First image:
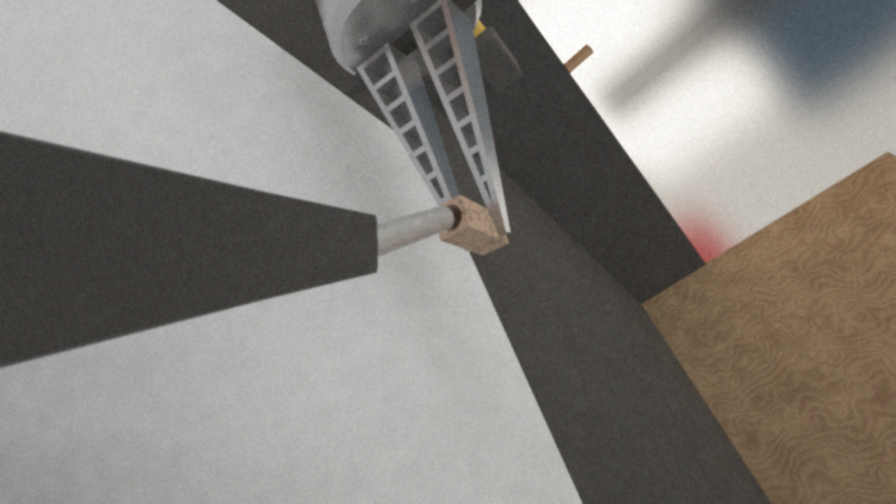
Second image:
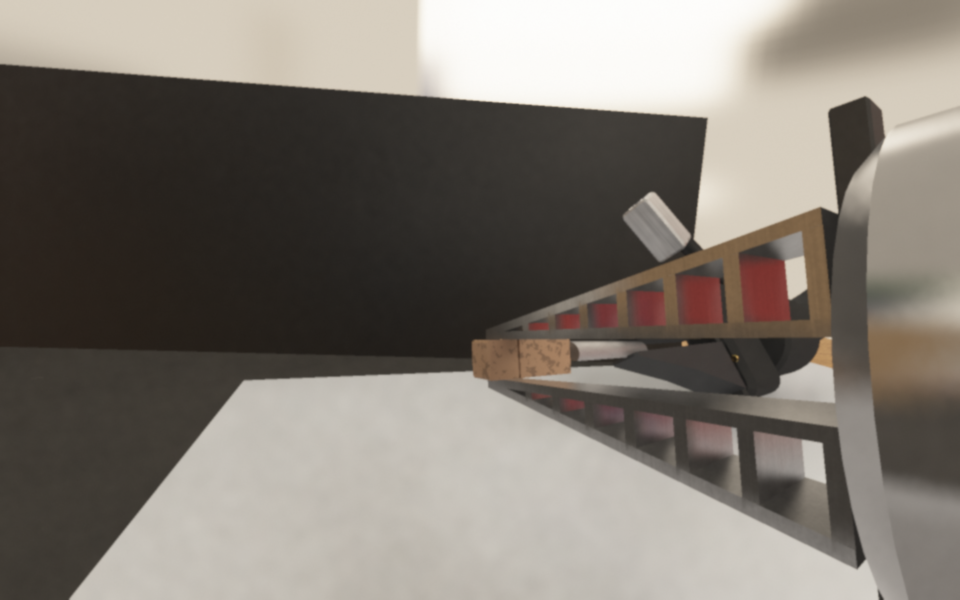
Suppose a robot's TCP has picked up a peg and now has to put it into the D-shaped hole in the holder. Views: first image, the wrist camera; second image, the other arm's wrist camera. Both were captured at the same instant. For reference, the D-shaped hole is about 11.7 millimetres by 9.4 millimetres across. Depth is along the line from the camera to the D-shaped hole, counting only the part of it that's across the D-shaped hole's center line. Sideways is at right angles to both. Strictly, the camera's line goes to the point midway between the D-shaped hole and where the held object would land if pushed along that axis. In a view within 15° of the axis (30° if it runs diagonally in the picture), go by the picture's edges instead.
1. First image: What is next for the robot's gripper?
Tilt the peg's tail end 18° up in the image and 16° away from the camera, pivoting on its tip. Twist it 2° clockwise, as seen from its tail end. Shift the peg 1 mm up in the image and 1 mm away from the camera. Then push it straight in.
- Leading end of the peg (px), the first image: [442, 218]
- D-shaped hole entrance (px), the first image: [450, 217]
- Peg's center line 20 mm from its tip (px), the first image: [417, 226]
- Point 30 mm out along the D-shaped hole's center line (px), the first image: [404, 198]
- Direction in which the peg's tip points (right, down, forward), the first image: [0.45, -0.22, 0.87]
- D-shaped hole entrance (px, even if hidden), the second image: [559, 354]
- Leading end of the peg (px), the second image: [568, 353]
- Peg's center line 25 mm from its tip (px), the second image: [594, 352]
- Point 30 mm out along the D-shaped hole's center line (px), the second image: [612, 350]
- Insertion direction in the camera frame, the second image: [-0.90, 0.00, -0.43]
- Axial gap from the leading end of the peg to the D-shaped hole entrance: 6 mm
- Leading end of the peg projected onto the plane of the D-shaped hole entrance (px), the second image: [556, 354]
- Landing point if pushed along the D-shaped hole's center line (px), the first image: [451, 221]
